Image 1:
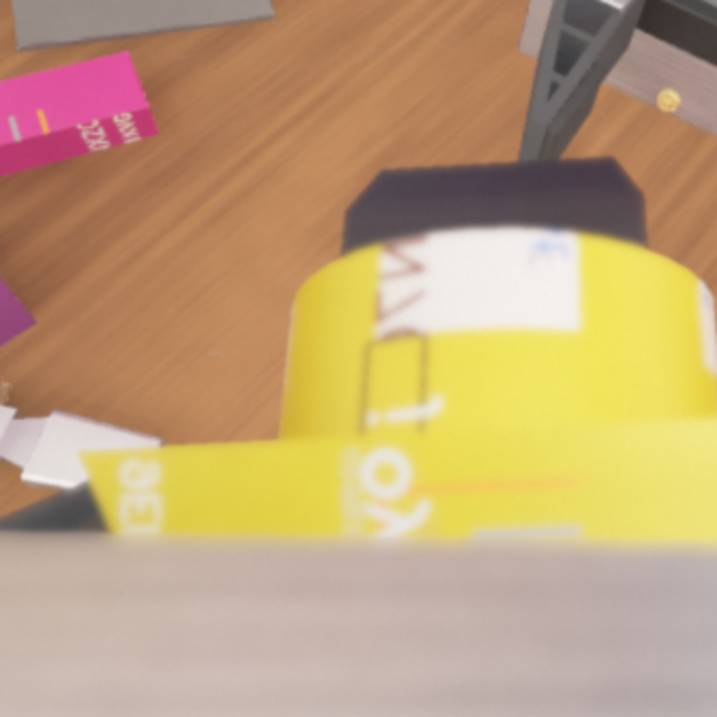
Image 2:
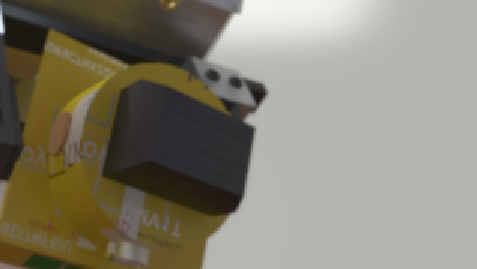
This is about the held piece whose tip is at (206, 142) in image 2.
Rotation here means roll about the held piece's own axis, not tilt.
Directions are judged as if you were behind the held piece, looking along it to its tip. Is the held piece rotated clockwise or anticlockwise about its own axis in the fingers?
anticlockwise
